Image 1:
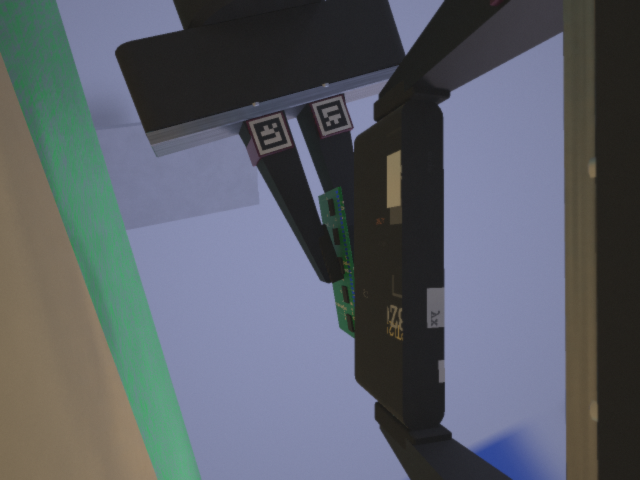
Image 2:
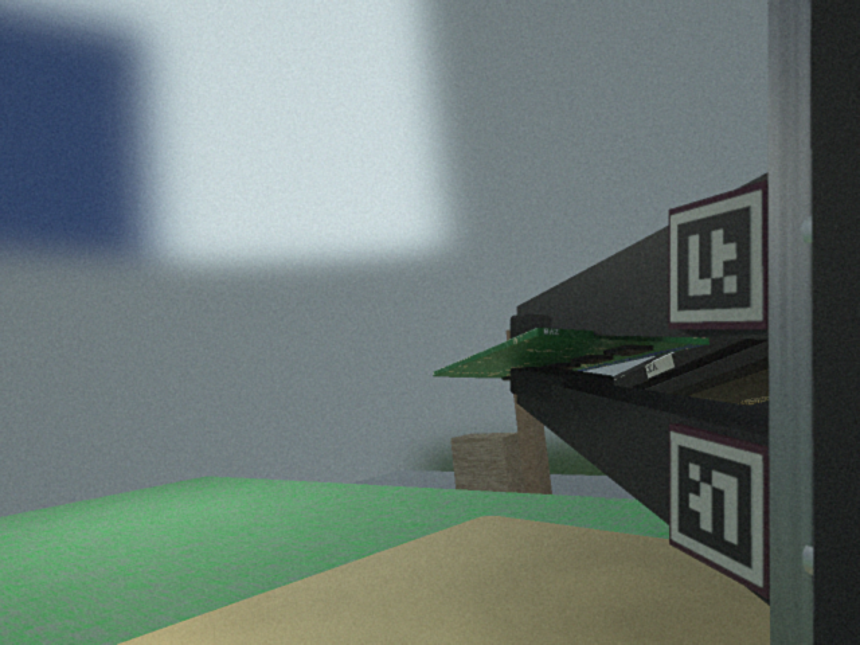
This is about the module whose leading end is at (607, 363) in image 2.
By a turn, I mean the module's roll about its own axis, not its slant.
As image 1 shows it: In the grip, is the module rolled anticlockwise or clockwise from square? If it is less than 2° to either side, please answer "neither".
clockwise

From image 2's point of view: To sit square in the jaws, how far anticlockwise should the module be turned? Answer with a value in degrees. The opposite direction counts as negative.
-11

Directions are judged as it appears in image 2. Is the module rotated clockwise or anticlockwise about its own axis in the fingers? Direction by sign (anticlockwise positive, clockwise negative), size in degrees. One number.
+11
